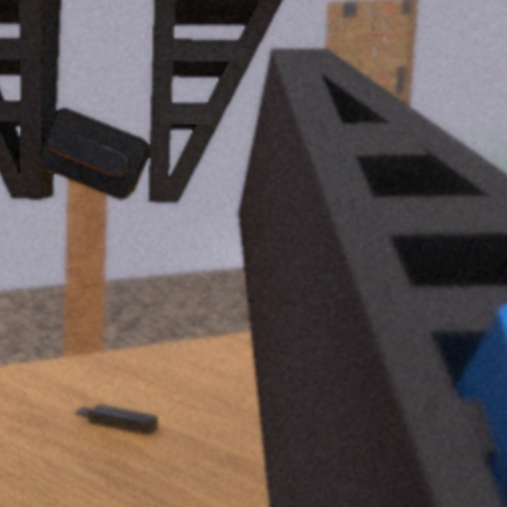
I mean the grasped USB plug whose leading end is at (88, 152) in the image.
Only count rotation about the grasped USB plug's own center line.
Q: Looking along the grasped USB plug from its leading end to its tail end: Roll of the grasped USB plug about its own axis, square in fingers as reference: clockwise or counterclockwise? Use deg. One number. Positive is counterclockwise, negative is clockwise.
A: -21
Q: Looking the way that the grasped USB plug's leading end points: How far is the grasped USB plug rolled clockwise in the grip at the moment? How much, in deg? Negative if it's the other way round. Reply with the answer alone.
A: -21
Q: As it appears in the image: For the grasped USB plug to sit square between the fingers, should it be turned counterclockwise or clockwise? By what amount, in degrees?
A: 21 degrees counterclockwise
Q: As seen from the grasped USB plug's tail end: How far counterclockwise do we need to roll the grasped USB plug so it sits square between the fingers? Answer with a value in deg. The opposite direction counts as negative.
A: -21
